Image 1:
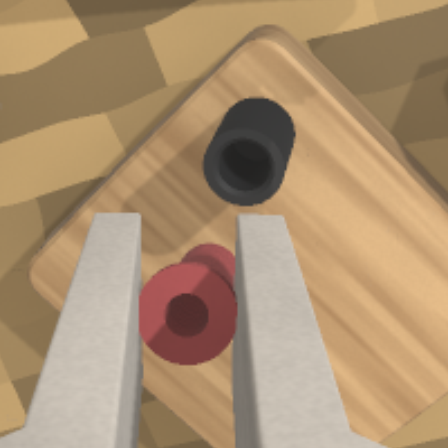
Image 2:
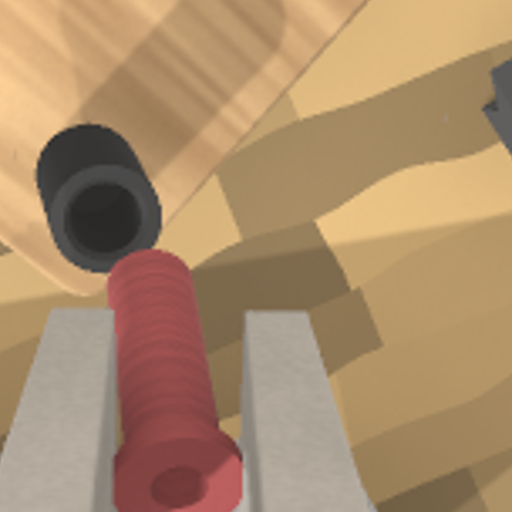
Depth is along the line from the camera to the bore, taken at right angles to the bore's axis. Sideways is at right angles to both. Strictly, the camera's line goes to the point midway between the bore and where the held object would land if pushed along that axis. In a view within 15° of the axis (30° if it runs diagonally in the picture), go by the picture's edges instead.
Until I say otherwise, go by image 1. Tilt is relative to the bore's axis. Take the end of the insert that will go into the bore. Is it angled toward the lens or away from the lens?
Away from the lens
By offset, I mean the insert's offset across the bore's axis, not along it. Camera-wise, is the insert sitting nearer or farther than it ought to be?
farther
